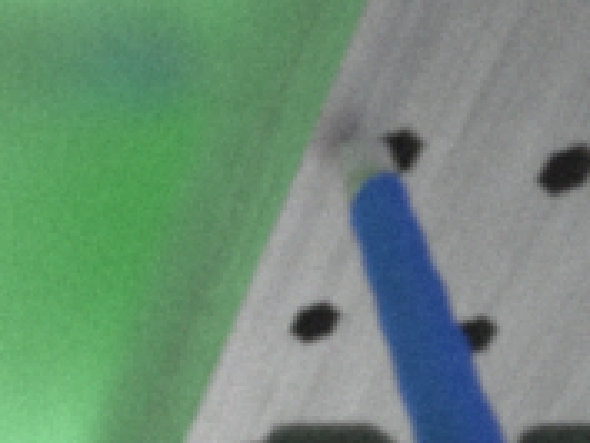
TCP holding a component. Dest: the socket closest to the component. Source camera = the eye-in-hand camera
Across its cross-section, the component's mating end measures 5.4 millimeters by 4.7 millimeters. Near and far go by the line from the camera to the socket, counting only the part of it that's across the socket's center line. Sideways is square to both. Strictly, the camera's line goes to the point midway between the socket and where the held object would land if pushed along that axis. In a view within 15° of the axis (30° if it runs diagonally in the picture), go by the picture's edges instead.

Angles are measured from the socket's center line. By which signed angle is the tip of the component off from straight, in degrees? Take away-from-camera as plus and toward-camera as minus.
+9°

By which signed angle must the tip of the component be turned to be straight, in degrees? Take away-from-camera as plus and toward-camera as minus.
-9°

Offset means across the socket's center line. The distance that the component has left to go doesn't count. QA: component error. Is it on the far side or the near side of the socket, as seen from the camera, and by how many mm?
Near side, 4 mm

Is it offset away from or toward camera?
Toward

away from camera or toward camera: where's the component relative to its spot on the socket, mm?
toward camera, 4 mm

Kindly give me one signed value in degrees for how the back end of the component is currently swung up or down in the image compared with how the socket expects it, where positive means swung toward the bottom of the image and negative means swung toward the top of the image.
+14°

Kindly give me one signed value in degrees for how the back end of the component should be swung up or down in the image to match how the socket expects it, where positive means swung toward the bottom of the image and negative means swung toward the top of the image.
-14°

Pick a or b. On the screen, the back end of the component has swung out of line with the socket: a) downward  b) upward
a

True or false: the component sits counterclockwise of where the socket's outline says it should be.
True.

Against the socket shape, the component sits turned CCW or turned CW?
CCW

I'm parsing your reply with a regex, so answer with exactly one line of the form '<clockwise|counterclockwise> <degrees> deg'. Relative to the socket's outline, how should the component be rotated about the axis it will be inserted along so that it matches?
clockwise 17 deg
